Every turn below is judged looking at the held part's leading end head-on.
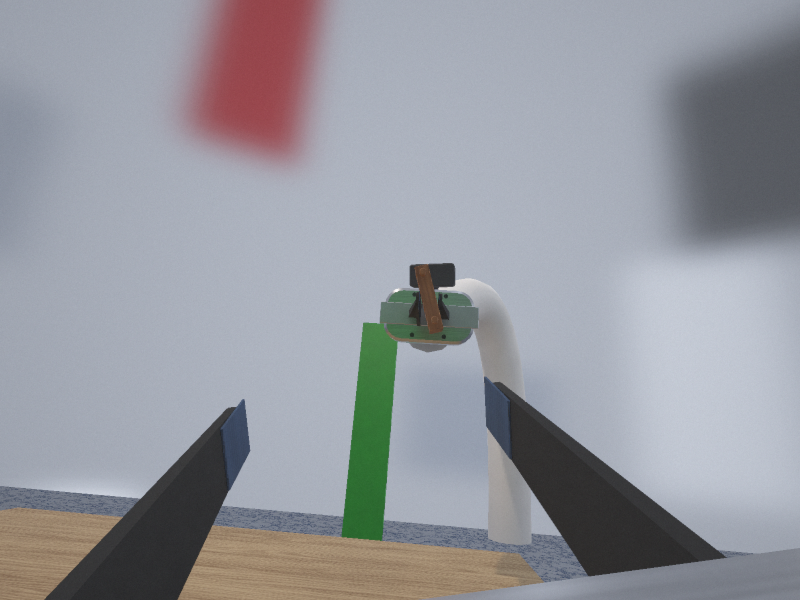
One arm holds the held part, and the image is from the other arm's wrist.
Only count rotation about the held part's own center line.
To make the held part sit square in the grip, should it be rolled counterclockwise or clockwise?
Clockwise
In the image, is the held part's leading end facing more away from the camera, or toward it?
Toward
